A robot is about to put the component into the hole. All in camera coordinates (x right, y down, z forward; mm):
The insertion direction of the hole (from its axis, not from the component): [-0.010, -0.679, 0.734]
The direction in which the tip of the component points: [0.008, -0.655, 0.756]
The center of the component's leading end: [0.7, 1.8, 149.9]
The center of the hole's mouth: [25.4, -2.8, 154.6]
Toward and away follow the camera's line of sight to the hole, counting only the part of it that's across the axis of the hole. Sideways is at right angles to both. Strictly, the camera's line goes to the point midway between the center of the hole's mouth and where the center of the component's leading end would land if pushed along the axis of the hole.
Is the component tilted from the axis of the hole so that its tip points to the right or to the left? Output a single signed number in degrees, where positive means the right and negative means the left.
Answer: 1

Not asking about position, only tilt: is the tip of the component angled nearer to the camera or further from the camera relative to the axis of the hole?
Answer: further

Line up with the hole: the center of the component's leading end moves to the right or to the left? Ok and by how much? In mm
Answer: right, 24.6 mm
